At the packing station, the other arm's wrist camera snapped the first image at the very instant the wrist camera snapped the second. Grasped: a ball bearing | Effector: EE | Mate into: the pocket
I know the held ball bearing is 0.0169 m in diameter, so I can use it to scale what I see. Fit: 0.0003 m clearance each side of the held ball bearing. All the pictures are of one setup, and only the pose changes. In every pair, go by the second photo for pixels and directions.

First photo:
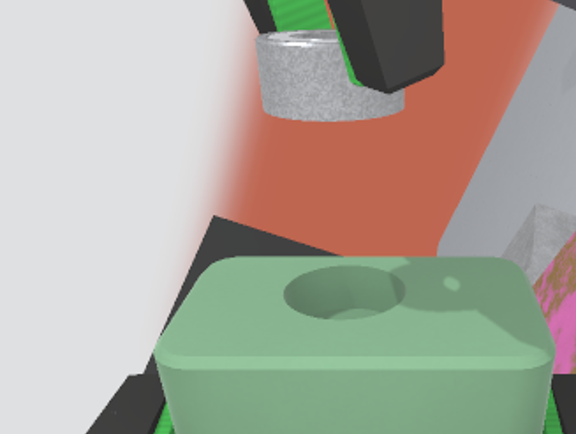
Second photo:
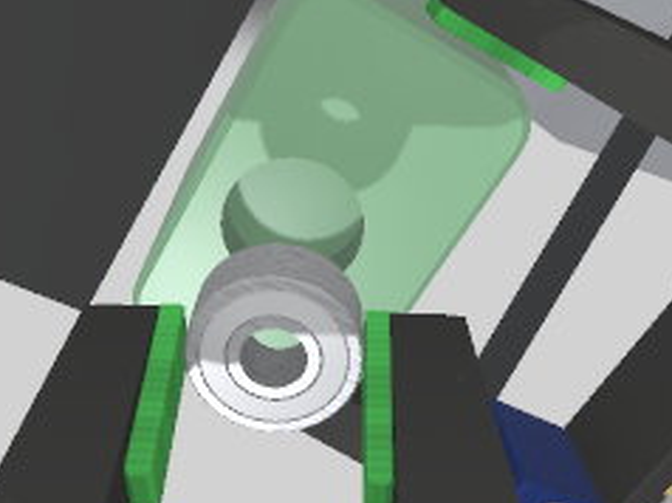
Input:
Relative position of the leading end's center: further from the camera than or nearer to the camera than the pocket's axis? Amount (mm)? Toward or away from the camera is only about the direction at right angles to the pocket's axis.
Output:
0.0 mm

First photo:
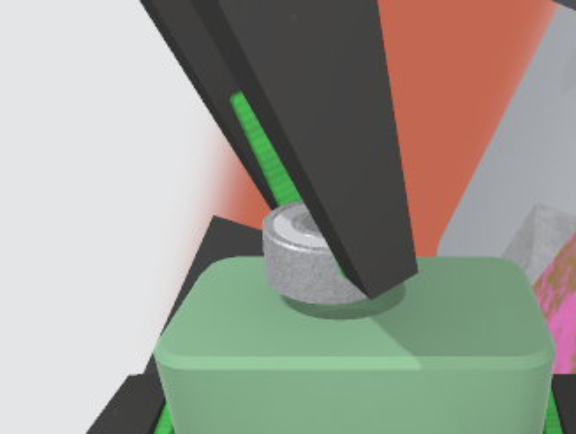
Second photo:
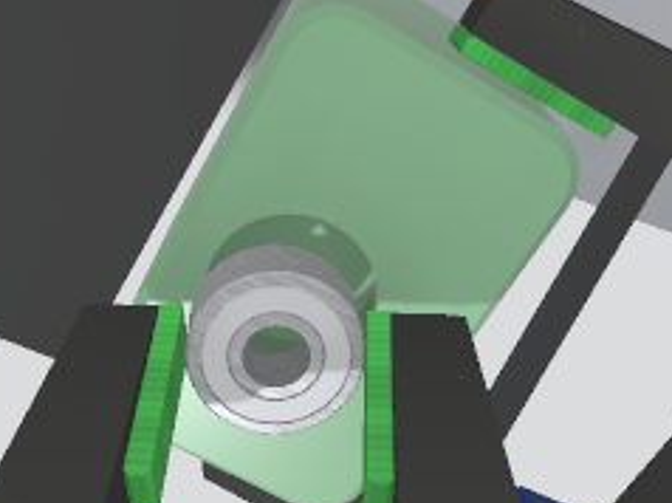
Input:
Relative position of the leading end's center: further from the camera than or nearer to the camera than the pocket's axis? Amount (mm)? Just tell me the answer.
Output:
further, 2.2 mm

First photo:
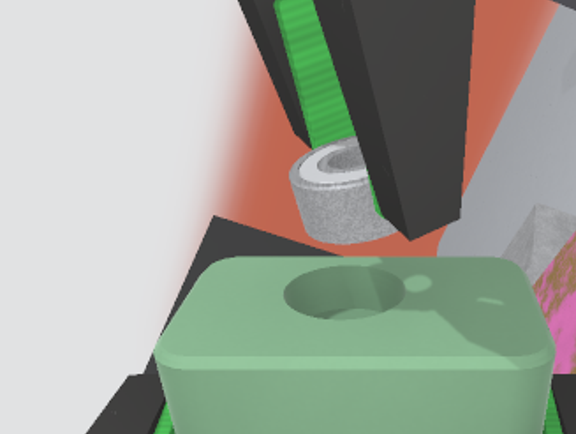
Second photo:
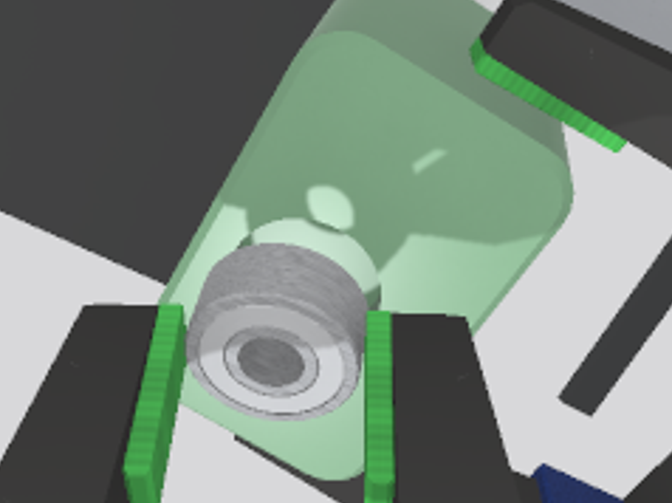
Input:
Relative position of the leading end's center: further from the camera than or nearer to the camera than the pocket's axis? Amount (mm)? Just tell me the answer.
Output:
nearer, 3.4 mm

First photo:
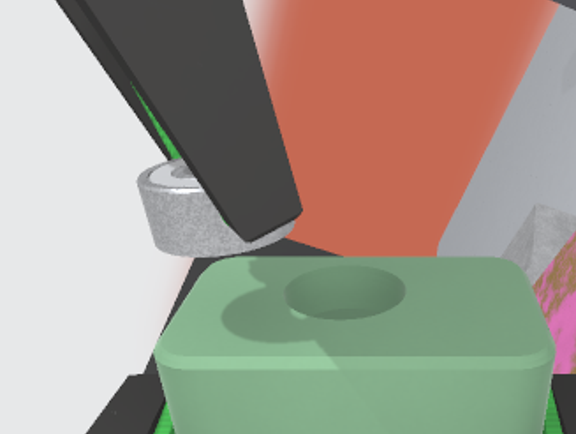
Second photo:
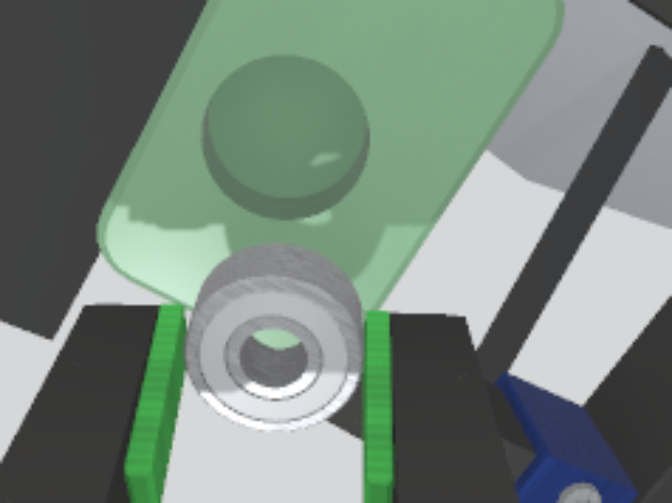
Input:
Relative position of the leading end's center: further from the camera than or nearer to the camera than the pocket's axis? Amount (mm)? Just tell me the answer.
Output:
further, 15.2 mm
